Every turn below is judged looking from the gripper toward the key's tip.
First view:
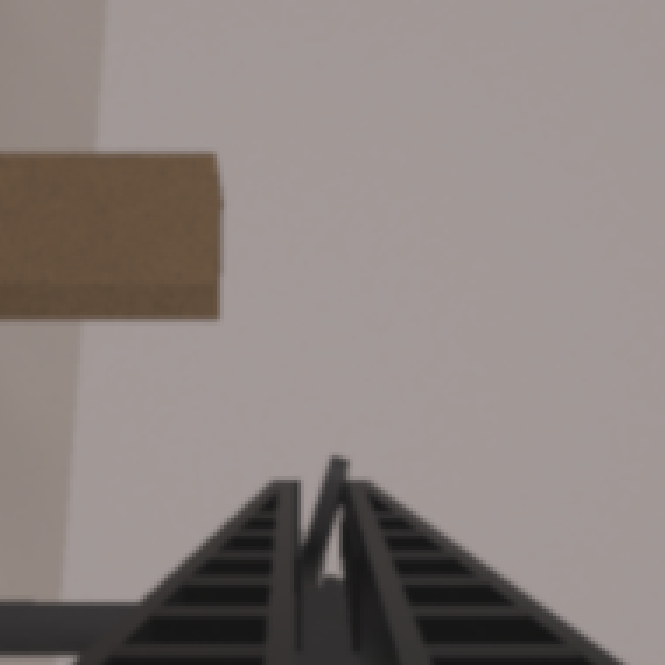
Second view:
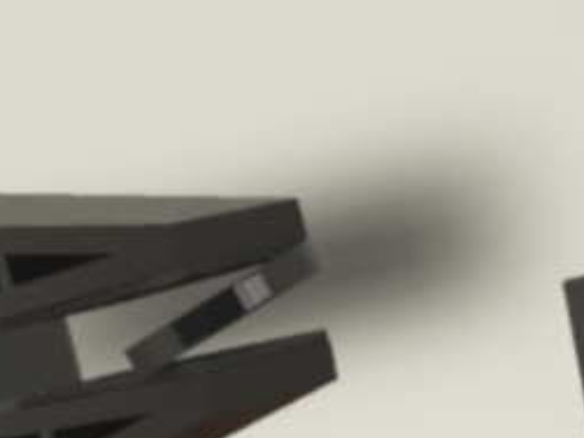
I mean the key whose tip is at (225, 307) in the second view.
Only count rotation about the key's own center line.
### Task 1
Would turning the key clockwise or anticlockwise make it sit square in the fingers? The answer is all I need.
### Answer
anticlockwise
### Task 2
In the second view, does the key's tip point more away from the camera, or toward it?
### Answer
toward
